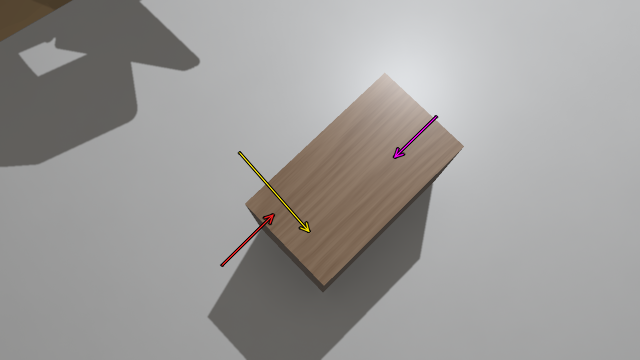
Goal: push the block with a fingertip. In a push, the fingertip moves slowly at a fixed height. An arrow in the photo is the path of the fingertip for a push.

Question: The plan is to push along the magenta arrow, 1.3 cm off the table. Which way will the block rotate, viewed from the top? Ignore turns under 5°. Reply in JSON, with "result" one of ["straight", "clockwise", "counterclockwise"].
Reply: {"result": "straight"}
